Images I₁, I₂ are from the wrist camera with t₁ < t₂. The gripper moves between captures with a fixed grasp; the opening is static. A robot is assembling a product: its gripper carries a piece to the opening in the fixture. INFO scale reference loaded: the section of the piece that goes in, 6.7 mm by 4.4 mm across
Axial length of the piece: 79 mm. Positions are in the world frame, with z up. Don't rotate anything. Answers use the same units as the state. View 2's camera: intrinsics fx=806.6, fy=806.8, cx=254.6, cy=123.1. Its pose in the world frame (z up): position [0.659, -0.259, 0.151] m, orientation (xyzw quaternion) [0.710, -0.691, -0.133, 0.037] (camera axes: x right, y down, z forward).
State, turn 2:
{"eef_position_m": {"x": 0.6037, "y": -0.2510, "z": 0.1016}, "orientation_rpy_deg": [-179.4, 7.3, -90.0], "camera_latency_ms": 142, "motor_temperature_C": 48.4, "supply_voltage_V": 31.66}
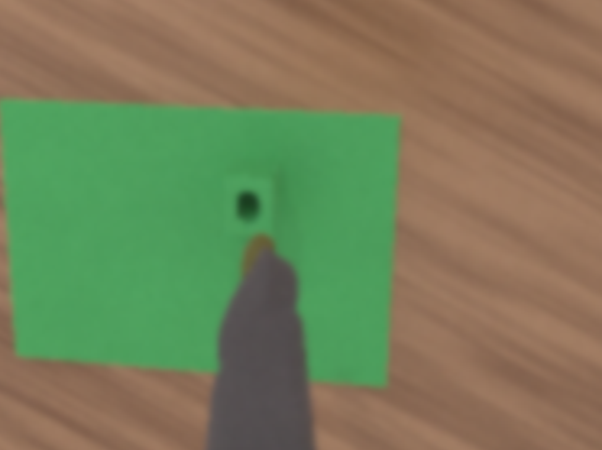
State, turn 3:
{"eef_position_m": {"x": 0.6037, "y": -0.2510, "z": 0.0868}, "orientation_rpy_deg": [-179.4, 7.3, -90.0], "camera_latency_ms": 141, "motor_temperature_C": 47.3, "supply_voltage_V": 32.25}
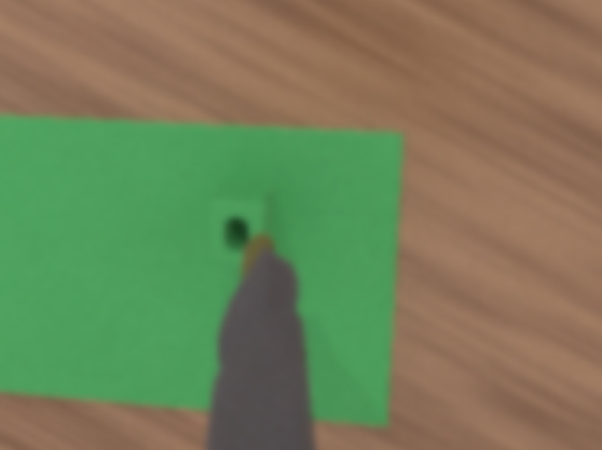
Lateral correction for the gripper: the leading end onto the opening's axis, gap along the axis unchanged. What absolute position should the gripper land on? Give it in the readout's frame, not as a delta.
{"x": 0.6036, "y": -0.2460, "z": 0.0868}
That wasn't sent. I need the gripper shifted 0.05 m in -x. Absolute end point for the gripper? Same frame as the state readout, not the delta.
{"x": 0.5537, "y": -0.2510, "z": 0.0868}
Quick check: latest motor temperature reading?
47.3 C
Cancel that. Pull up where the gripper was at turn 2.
{"x": 0.6037, "y": -0.2510, "z": 0.1016}
